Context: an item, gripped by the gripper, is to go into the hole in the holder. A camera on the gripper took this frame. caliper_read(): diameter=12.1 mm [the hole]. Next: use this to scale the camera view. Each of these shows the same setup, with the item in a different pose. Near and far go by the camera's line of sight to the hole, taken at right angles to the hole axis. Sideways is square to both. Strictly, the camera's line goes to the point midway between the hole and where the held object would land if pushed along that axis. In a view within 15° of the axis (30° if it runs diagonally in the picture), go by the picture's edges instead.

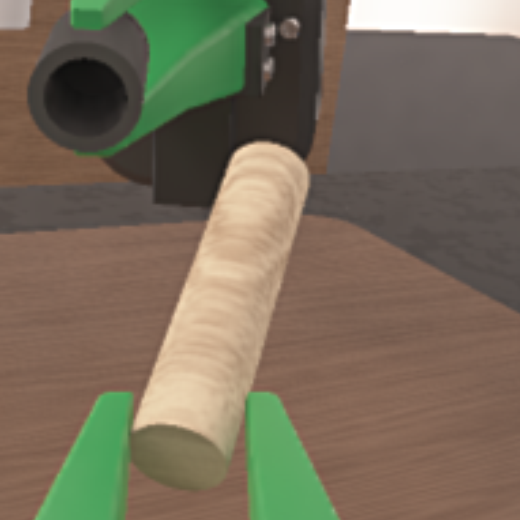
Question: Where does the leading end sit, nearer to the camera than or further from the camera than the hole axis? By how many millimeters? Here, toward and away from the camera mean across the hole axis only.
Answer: 9.1 mm further
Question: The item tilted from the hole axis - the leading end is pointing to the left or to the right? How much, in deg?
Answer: 14° right
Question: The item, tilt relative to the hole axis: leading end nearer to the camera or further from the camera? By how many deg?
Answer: 20° nearer
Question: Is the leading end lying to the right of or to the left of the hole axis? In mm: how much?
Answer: 27.0 mm right
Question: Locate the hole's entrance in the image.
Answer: (85, 98)

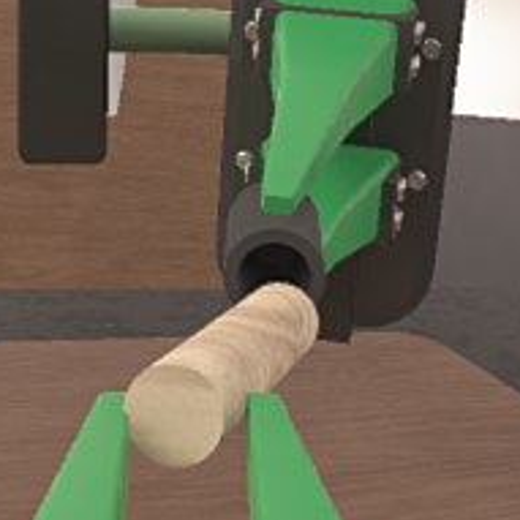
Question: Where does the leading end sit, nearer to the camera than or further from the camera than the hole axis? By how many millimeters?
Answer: 2.3 mm further
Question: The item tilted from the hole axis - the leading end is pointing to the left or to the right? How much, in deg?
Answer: 14° right
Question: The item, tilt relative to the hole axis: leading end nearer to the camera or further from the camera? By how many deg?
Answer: 13° further
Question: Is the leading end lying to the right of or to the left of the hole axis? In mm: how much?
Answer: 0.8 mm right
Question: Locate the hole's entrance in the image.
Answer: (274, 277)

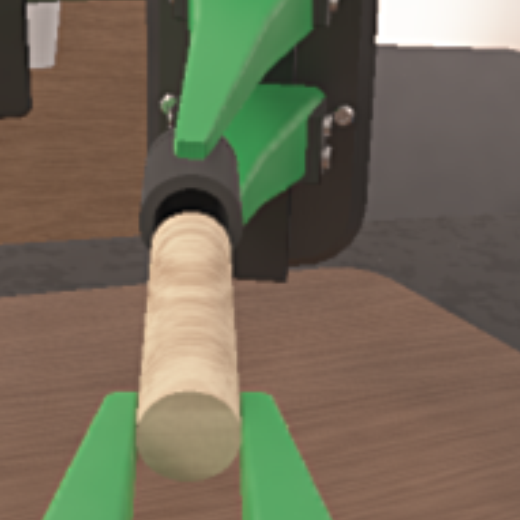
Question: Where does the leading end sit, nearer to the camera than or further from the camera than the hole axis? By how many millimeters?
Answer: 0.0 mm
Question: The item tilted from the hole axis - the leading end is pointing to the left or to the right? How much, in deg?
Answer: 0°
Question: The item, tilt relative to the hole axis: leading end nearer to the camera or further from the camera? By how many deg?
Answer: 0°
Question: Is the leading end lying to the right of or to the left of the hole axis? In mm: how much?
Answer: 0.0 mm
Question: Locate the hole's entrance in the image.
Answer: (191, 223)

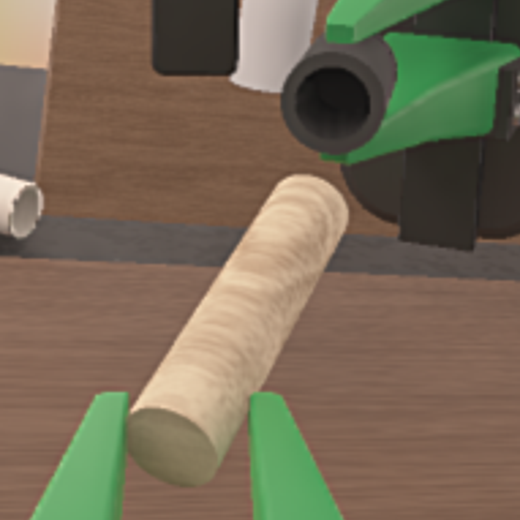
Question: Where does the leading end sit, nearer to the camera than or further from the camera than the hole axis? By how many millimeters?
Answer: 11.0 mm further
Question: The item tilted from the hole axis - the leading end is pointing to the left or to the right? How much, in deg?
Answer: 3° right
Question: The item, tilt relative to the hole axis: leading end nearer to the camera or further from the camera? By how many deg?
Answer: 17° nearer
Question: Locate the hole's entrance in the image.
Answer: (332, 103)

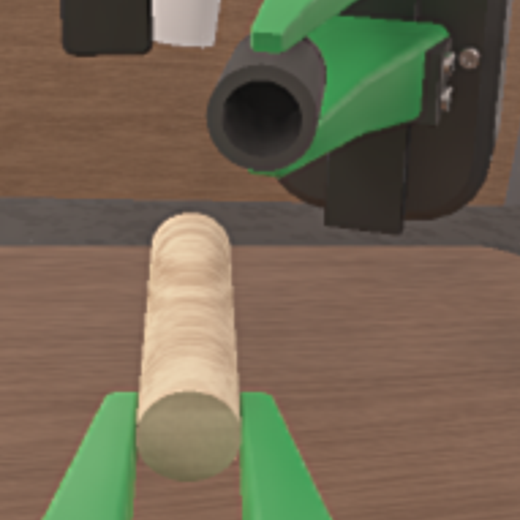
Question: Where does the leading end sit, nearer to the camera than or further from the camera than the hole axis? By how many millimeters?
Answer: 22.2 mm further
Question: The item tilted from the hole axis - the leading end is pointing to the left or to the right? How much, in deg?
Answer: 9° left
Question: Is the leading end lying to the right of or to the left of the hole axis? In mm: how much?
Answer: 3.0 mm left
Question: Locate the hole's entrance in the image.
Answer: (261, 119)

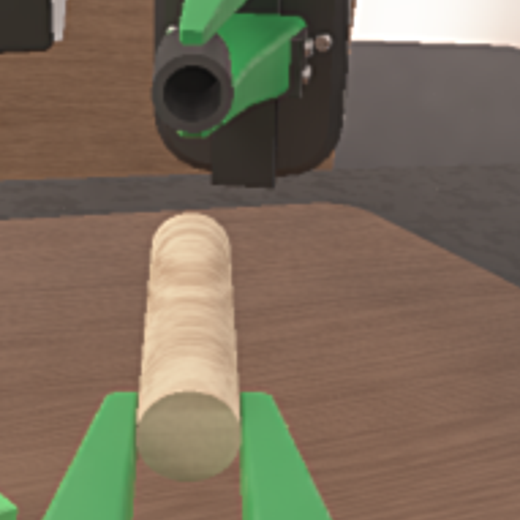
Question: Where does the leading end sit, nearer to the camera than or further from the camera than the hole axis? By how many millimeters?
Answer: 4.6 mm further
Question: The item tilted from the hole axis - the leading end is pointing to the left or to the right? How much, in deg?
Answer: 0°
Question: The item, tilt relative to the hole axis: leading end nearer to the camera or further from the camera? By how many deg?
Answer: 0°
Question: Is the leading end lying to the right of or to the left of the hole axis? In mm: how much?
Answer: 0.0 mm
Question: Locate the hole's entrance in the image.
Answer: (192, 93)

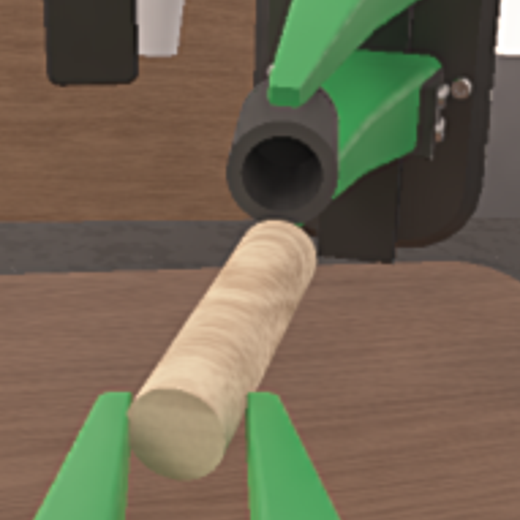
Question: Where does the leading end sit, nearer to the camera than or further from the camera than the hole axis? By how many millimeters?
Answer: 12.8 mm further
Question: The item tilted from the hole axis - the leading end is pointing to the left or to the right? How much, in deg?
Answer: 10° right
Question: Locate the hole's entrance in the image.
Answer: (282, 174)

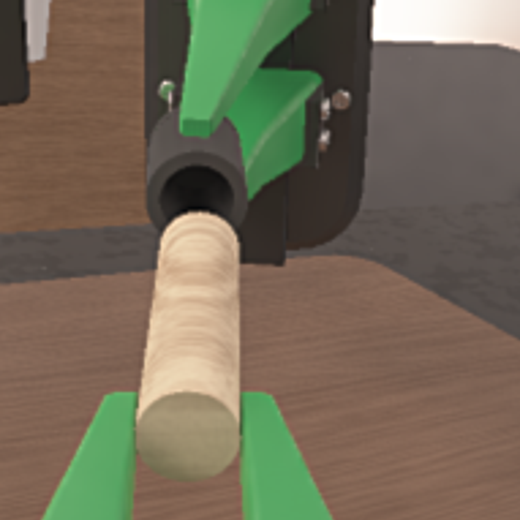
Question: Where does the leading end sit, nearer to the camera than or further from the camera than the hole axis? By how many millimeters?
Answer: 2.4 mm further
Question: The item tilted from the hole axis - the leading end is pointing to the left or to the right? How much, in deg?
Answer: 2° right
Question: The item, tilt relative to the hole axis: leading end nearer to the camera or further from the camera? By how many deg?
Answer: 0°
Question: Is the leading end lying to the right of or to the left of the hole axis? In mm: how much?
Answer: 0.1 mm right
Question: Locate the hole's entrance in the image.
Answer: (196, 199)
